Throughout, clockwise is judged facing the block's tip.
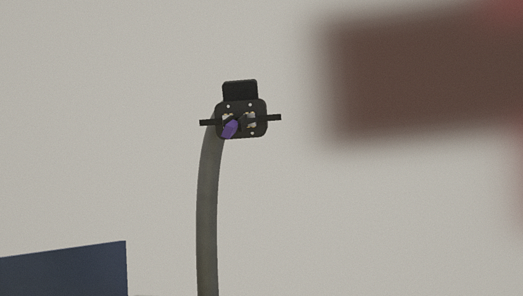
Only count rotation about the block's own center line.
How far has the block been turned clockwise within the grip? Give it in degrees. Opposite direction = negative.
27
